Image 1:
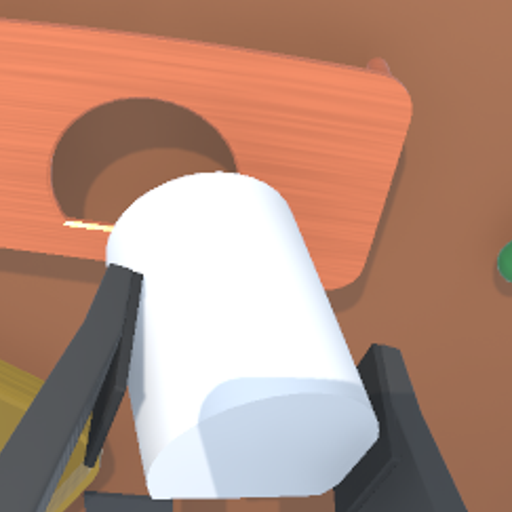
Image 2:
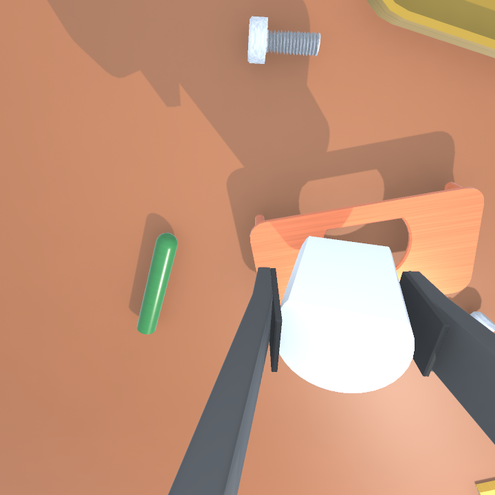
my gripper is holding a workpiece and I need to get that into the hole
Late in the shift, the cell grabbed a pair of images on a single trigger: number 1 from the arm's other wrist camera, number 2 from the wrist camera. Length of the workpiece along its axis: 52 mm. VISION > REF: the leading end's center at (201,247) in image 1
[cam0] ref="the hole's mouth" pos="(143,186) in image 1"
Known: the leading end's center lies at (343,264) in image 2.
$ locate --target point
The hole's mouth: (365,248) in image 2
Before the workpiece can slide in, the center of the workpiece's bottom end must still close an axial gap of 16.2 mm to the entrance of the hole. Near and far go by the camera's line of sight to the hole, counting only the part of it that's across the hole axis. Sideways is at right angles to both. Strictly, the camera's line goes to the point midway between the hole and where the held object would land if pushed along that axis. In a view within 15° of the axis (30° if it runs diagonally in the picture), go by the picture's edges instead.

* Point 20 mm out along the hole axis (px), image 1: (132,238)
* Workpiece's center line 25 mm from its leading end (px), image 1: (228,340)
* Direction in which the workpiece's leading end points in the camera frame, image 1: [-0.23, -0.72, 0.65]
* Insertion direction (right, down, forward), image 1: [0.00, -0.63, 0.78]
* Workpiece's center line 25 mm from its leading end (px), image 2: (341,294)
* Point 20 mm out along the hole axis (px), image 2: (379,270)
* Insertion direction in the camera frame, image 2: [0.02, -0.47, 0.88]
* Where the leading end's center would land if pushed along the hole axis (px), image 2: (335,247)
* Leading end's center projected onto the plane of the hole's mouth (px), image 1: (204,205)
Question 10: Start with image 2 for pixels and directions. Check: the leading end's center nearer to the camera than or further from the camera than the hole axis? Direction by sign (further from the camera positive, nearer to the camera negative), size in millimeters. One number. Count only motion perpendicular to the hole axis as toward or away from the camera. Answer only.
-8.1
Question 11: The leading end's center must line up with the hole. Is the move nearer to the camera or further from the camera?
Further
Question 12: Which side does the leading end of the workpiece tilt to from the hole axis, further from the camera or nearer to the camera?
Further
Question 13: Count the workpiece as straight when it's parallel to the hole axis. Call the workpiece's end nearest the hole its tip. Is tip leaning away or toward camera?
away
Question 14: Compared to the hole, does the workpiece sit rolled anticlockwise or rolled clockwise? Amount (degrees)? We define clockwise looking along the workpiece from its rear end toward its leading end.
Clockwise, 12°
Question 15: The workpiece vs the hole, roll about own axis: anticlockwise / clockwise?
Clockwise
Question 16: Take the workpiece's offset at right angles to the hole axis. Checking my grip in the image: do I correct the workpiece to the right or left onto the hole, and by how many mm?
Right, 12.0 mm
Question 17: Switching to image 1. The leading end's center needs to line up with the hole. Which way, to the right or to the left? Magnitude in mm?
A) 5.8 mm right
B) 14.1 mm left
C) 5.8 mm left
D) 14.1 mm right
B
